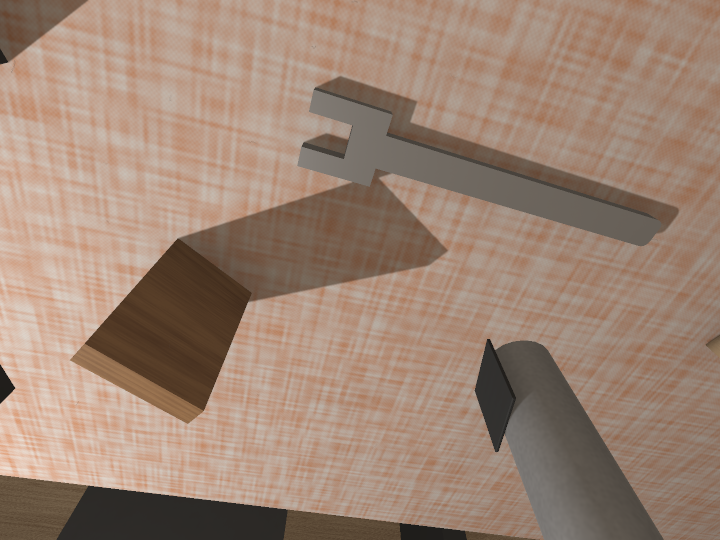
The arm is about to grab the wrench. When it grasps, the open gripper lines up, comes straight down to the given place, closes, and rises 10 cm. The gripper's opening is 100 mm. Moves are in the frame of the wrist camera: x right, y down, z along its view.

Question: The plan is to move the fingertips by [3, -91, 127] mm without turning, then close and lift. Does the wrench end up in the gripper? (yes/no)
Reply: no

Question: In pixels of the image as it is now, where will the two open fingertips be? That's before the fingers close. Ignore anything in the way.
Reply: [226, 136] and [412, 139]
